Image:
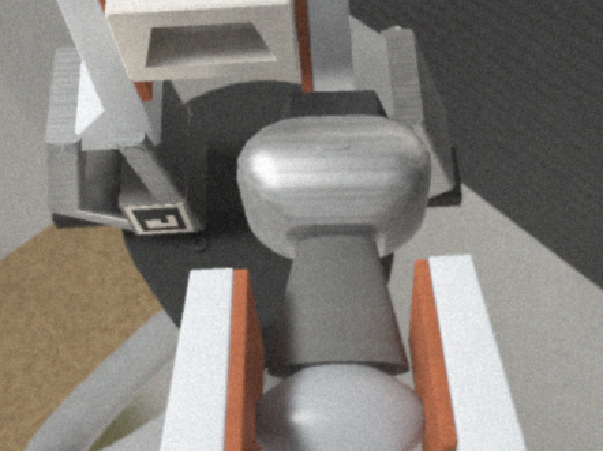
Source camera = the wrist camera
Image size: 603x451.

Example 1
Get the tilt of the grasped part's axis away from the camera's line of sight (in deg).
49°
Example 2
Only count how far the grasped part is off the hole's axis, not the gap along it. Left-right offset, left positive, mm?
-23.4 mm
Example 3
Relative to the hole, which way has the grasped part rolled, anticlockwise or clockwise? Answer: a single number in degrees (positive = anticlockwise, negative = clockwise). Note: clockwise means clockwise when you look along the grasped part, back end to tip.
0
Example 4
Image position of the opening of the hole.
(206, 45)
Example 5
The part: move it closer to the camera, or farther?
Closer
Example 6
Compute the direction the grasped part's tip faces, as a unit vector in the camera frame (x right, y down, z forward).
[-0.02, -0.89, 0.45]
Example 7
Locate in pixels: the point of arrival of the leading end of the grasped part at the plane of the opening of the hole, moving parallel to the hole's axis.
(333, 102)
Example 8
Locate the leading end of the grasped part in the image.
(333, 104)
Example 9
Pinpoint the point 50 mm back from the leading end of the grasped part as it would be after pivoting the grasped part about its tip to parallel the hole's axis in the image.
(348, 337)
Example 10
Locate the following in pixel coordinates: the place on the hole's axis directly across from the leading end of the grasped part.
(206, 47)
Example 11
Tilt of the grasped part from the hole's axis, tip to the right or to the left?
Right
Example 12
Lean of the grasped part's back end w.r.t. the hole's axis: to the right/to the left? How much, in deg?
Left, 2°
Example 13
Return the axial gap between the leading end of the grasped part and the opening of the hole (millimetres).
0.5 mm
